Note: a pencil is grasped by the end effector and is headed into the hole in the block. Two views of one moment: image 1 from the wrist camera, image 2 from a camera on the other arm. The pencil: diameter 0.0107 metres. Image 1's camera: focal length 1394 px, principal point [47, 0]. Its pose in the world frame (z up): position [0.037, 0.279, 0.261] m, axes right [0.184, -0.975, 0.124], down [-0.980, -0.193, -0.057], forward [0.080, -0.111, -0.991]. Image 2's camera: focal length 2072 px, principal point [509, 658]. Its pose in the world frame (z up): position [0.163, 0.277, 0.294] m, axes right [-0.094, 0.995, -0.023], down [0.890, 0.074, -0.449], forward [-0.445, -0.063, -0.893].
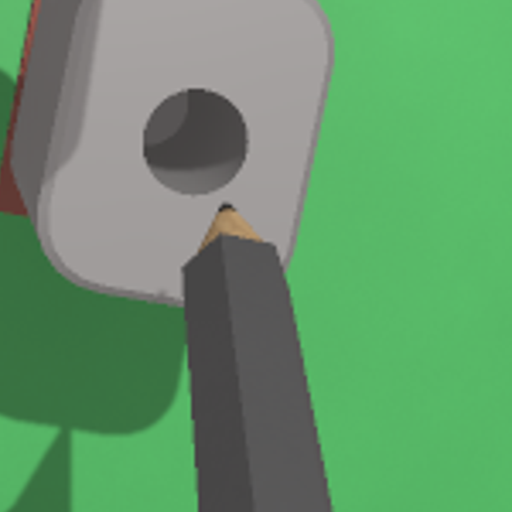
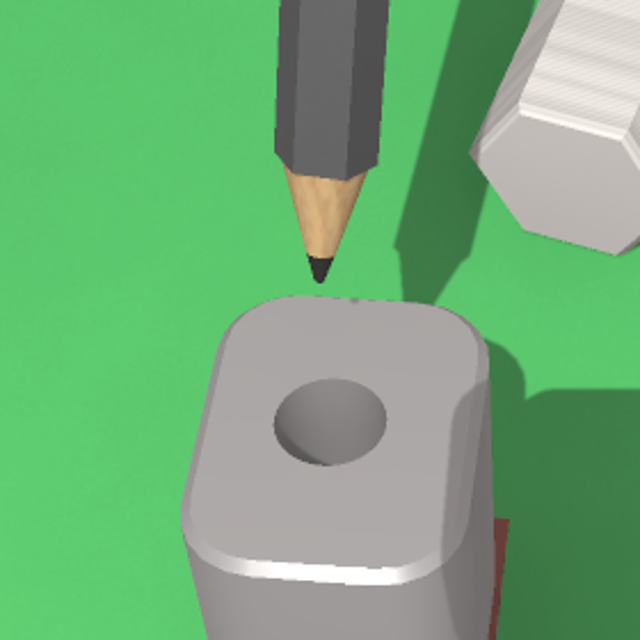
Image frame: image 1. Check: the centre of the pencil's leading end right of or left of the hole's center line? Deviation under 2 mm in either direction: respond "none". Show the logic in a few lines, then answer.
Leading end at [225, 206], hole at [195, 142]
Gap along the axis ≈ 18.5 mm
Pushed straight in, it lands at [190, 174]
Its miss has a component of 4.9 px left
Scale that way ≈ 8.3 px/mm
Offset = 4.9 / 8.3 = 0.6 mm
Final answer: none
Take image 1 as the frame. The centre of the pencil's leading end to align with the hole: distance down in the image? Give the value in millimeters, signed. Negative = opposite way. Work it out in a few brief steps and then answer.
Leading end at [225, 206], hole at [195, 142]
Gap along the axis ≈ 18.5 mm
Pushed straight in, it lands at [190, 174]
Its miss has a component of 31.6 px down in the image
Scale that way ≈ 8.35 px/mm
Offset = 31.6 / 8.35 = 3.8 mm
Final answer: -3.8
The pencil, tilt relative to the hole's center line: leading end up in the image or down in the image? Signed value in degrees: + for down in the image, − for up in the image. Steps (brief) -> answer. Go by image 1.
Leading end at [225, 206]
30 mm back along its center line: [249, 382]
If it were straight, that would be at [306, 281]
The difference has a component of 105.5 px down in the image
At about 11.58 px/mm, that's 105.5 / 11.58 = 9.1 mm
Its tail end leans asin(9.1 / 30) = 18° that way, so its leading end points up in the image
Final answer: -18
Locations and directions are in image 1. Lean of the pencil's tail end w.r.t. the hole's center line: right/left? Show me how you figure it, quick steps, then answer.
Leading end at [225, 206]
30 mm back along its center line: [249, 382]
If it were straight, that would be at [306, 281]
The difference has a component of 50.8 px left
At about 11.53 px/mm, that's 50.8 / 11.53 = 4.4 mm
Its tail end leans asin(4.4 / 30) = 8° that way, so its leading end points right
Final answer: left
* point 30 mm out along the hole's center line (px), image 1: [259, 193]
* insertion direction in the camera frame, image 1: [-0.10, -0.06, 0.99]
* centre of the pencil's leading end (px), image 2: [319, 280]
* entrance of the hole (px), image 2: [330, 421]
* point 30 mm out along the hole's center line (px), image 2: [305, 227]
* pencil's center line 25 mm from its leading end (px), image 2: [331, 53]
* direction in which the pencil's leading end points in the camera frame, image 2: [-0.10, 0.79, 0.61]
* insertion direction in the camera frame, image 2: [0.01, 0.55, 0.83]
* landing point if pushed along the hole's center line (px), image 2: [333, 395]
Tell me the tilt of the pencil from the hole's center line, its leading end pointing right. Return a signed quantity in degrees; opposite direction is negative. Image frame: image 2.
-9
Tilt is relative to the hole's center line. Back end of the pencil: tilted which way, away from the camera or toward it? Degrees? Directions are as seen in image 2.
Away from the camera, 18°
